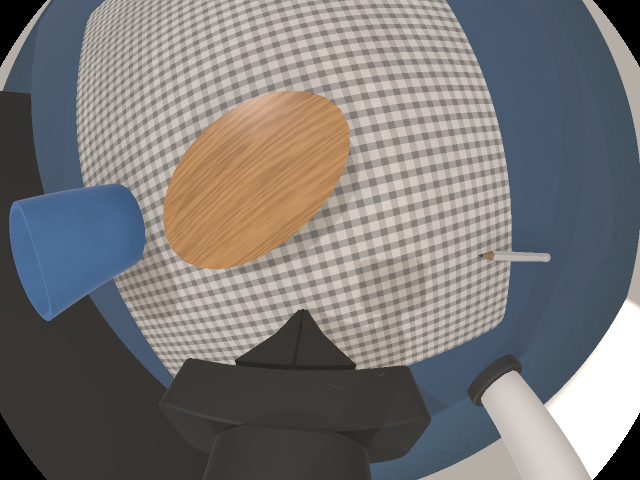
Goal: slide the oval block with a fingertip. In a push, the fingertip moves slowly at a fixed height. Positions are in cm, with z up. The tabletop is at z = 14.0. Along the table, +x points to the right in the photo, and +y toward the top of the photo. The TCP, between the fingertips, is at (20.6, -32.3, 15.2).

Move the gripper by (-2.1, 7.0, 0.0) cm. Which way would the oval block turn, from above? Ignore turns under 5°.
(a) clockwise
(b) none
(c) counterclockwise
b
